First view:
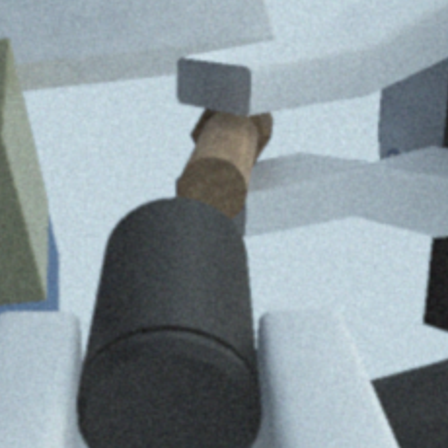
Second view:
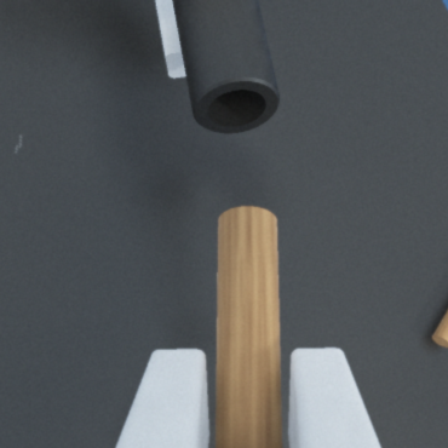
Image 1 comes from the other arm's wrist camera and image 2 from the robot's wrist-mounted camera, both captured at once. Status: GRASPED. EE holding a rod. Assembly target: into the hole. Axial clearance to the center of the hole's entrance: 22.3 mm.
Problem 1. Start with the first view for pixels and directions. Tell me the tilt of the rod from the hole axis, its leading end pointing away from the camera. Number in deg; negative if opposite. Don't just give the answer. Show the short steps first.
Leading end at [211, 191]
50 mm back along its center line: [235, 121]
If it were straight, that would be at [208, 71]
The difference has a component of 47.8 px farther from the camera
At about 5.51 px/mm, that's 47.8 / 5.51 = 8.7 mm
Its back end leans asin(8.7 / 50) = 10° that way, so its leading end points closer to the camera
Answer: -10
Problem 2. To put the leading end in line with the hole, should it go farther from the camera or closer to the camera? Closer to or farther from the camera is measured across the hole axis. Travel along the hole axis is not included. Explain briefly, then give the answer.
The first view: leading end at [211, 191], hole at [175, 260]
The second view: leading end at [247, 221], hole at [237, 109]
Let g be the gap along the axis, d the offset away from the first view's camera, and s the offset to the right in the first view
s ≈ 4.0 mm
In the first view it looks 8.9 mm out along the axis: 0.48 g - 0.87 d + 0.04 s = 8.9
In the second view it looks 16.0 mm out along the axis: 0.83 g - 0.06 d - 0.56 s = 16.0
Solving: g = 22.1 mm, d = 2.2 mm
Answer: Closer
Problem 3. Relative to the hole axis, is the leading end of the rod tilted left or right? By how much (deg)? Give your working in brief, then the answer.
Leading end at [211, 191]
50 mm back along its center line: [235, 121]
If it were straight, that would be at [208, 71]
The difference has a component of 28.0 px right
At about 5.71 px/mm, that's 28.0 / 5.71 = 4.9 mm
Its back end leans asin(4.9 / 50) = 6° that way, so its leading end points left
Answer: 6 degrees left
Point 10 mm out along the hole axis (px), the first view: [177, 218]
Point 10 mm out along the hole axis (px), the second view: [247, 161]
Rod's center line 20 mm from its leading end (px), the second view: [248, 346]
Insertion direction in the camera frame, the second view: [-0.19, -0.96, 0.23]
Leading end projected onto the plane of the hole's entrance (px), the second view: [222, 95]
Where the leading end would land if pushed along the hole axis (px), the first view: [213, 280]
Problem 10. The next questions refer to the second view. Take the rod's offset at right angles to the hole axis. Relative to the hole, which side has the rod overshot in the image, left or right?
Left
